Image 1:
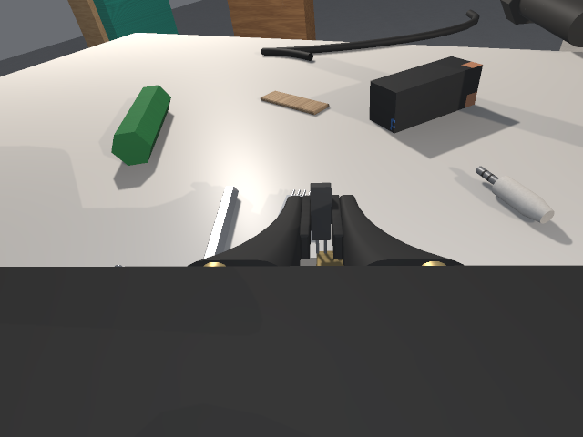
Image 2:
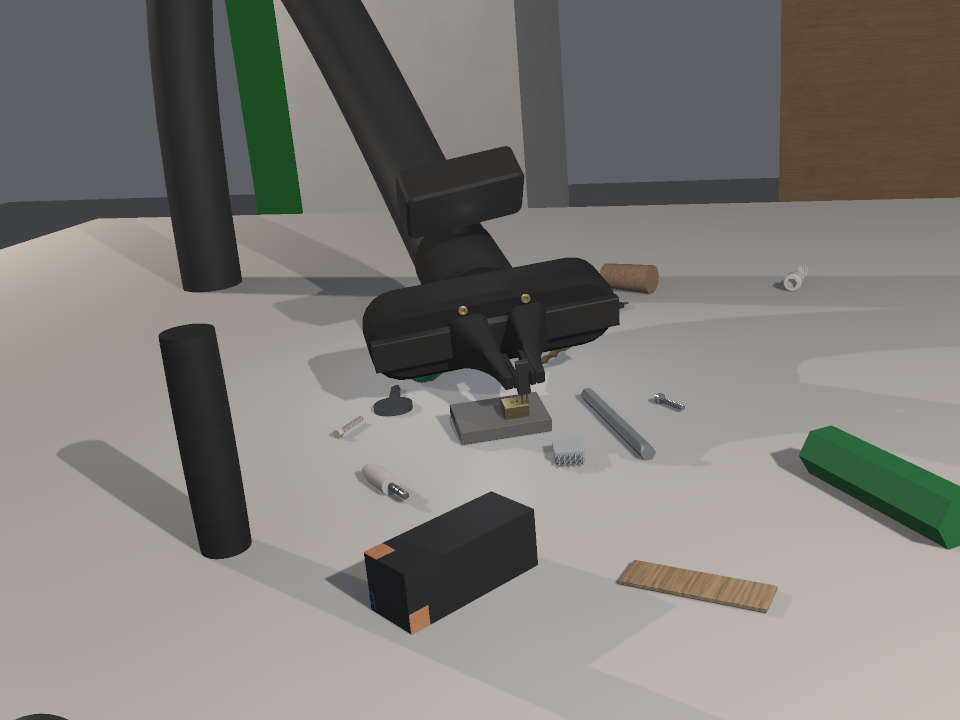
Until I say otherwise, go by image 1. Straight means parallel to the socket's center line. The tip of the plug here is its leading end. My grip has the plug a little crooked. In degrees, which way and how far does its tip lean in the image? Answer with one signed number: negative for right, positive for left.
3°

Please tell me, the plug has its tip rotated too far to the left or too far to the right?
Too far to the left.

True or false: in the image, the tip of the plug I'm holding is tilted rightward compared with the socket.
False

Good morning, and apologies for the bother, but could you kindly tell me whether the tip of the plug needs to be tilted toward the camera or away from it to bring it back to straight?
Away

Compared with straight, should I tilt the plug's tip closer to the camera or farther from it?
Farther from the camera.

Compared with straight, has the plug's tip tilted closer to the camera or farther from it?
Closer to the camera.

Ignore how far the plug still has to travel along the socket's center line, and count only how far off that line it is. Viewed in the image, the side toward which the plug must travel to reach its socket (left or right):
Right

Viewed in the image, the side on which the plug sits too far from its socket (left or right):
Left

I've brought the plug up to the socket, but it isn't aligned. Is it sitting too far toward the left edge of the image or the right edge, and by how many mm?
The left edge, 4.5 mm

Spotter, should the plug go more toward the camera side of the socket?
Yes
